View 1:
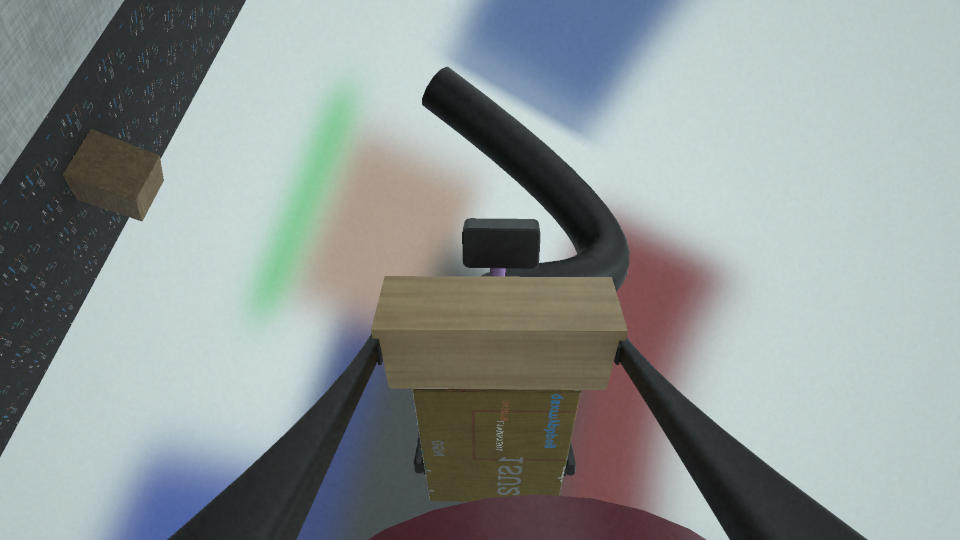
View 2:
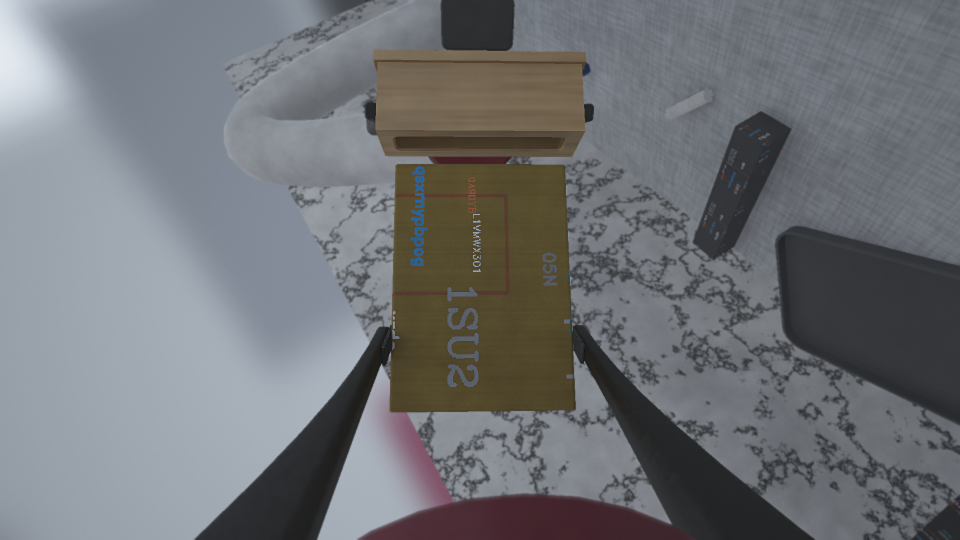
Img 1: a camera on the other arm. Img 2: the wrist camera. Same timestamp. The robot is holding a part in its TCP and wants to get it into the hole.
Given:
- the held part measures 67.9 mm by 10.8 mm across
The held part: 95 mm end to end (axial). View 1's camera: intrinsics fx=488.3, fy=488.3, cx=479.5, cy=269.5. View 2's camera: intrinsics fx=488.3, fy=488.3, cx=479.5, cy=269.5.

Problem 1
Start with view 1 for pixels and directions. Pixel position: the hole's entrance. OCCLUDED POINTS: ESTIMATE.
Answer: (496,363)

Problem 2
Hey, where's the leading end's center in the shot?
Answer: (496,380)

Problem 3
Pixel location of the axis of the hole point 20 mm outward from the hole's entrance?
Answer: (496,394)

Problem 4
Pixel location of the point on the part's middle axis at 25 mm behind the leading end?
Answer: (495,416)

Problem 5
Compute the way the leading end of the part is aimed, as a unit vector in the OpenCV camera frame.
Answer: [-0.01, -0.77, -0.64]

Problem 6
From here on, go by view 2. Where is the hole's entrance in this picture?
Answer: (480,144)

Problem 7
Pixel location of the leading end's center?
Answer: (480,168)

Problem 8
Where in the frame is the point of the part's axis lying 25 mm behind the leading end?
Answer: (480,228)

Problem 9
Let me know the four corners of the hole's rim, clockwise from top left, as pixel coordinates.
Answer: (393,137), (566,138), (560,150), (397,150)

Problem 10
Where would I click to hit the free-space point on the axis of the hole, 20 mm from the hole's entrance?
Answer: (480,190)

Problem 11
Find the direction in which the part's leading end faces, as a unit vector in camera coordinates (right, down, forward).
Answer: [-0.01, -0.98, 0.19]

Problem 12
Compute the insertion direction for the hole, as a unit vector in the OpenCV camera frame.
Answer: [-0.01, -0.98, 0.19]

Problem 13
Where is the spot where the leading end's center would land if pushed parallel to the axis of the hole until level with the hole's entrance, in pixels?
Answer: (480,144)

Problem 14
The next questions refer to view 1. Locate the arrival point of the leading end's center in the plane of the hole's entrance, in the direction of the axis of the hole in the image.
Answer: (496,363)
